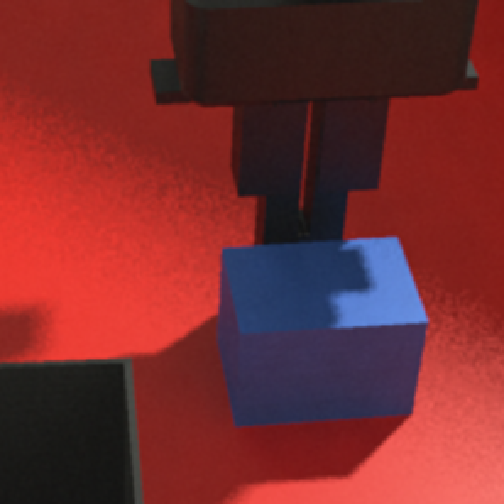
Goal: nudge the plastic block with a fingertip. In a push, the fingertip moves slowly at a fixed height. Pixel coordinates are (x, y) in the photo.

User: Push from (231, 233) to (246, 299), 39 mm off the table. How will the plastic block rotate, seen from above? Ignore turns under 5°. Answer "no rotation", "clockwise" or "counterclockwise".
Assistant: counterclockwise
